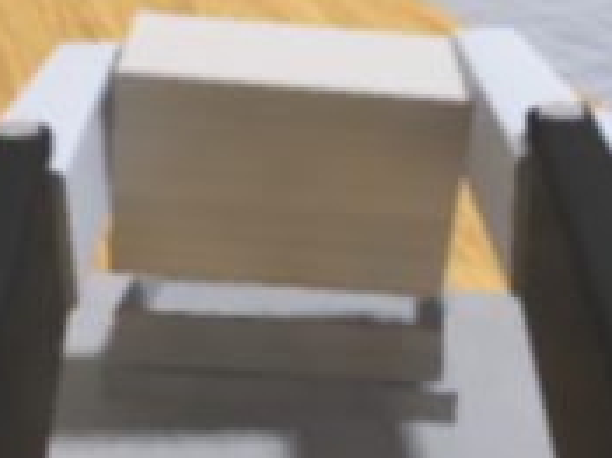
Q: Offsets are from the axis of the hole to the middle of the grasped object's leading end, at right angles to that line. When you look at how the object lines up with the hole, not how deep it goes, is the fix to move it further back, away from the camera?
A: Yes
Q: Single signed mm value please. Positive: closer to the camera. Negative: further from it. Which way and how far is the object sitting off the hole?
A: 9.4
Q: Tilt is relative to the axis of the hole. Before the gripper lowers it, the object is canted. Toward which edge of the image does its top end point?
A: Right
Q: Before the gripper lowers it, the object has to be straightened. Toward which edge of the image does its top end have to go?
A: Left
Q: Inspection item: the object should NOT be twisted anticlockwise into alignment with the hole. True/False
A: True
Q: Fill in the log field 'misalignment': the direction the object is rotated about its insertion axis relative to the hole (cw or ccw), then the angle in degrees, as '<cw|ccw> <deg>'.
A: ccw 9
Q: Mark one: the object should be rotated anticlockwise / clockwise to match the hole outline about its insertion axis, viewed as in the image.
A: clockwise
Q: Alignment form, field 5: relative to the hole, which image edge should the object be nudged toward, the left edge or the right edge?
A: Right edge
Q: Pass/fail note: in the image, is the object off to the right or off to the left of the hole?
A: Off to the left
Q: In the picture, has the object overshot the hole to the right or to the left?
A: It has overshot to the left.
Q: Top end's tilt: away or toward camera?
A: toward
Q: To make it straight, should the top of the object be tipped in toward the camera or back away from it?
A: It should be tipped 4 degrees back away from the camera.
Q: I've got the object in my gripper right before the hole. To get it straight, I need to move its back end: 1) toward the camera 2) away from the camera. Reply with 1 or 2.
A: 2
